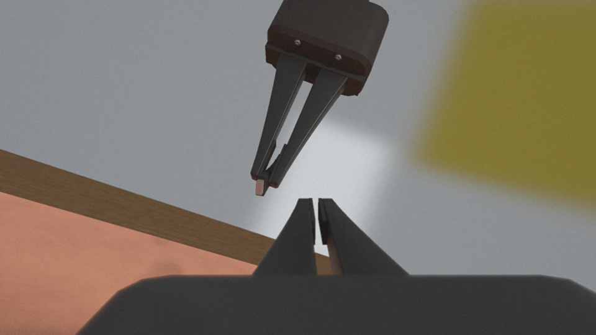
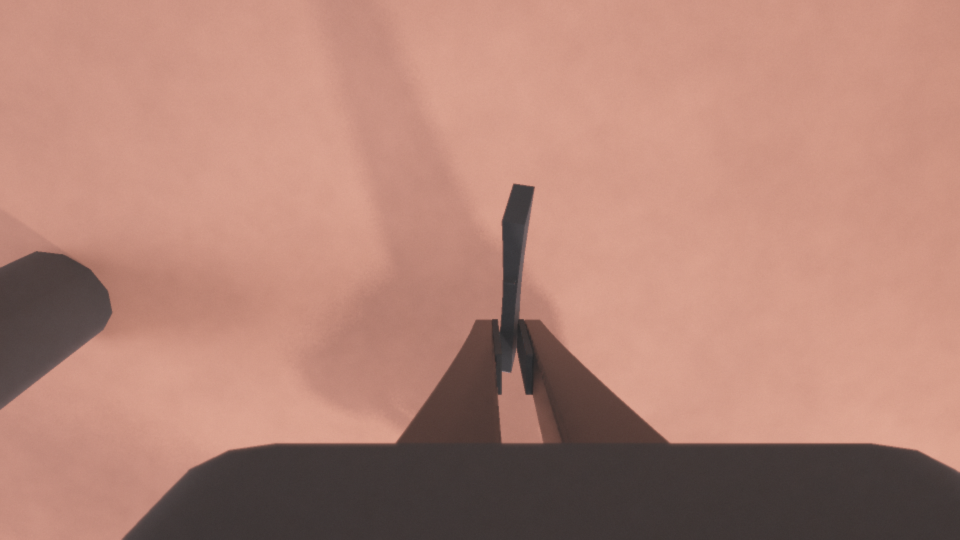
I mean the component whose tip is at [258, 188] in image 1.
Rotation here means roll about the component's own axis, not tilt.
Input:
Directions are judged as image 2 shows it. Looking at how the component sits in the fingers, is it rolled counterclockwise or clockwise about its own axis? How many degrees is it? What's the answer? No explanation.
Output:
14 degrees clockwise
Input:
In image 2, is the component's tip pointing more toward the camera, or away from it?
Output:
Away
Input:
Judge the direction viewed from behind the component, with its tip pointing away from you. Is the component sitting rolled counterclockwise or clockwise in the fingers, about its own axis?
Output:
Clockwise
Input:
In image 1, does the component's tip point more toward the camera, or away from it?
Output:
Toward
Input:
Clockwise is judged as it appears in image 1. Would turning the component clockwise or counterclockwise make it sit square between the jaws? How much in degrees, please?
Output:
14 degrees clockwise
